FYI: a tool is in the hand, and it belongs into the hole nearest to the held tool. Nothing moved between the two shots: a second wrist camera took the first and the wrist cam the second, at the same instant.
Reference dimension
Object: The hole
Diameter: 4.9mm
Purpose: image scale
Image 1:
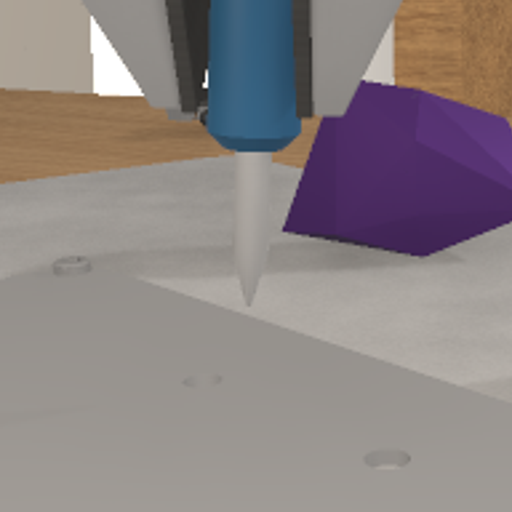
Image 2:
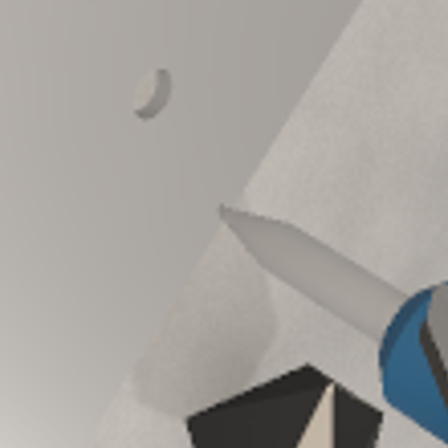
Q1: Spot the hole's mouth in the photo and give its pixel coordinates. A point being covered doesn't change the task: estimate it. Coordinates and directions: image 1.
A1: x=202, y=380
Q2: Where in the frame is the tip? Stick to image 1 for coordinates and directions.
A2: x=248, y=305
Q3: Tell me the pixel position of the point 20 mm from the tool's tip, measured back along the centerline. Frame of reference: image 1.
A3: x=253, y=146
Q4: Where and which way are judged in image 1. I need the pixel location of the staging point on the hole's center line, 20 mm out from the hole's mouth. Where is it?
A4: x=195, y=226
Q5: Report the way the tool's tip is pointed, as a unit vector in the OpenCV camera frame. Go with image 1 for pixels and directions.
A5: [-0.05, 0.99, 0.13]
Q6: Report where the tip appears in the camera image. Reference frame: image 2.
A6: x=219, y=209
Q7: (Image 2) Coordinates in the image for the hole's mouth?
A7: x=152, y=94
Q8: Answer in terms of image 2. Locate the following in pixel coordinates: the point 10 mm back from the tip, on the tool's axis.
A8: x=309, y=266
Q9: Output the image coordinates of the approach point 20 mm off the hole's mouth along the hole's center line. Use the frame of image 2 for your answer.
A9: x=330, y=181
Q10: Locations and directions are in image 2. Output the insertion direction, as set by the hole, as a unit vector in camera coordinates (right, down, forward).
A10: [-0.61, -0.33, 0.72]
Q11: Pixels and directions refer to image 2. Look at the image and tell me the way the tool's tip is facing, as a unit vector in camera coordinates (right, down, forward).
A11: [-0.61, -0.40, 0.69]
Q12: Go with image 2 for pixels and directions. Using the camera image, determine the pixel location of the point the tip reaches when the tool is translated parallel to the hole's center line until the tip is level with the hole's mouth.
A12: x=135, y=163
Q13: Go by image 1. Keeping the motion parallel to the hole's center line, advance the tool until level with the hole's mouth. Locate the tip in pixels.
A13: x=251, y=385
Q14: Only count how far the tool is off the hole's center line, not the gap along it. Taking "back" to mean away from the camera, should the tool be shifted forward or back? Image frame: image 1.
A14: back
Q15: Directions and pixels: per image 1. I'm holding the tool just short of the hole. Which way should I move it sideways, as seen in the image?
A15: Left.
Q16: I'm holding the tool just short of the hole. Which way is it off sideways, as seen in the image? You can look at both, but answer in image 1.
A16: Right.
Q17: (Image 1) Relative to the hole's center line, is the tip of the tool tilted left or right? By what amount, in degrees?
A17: 4° left
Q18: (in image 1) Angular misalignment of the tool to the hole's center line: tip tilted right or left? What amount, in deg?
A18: 4° left
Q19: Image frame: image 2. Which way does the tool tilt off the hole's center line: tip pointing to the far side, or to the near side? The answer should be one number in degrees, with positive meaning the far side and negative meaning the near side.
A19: -2
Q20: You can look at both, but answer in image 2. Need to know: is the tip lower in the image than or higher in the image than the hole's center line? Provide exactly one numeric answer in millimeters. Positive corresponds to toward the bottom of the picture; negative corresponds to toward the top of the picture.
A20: +6.3
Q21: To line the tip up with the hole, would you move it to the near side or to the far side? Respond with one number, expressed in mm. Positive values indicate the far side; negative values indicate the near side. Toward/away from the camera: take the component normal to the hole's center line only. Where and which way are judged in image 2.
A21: -2.5
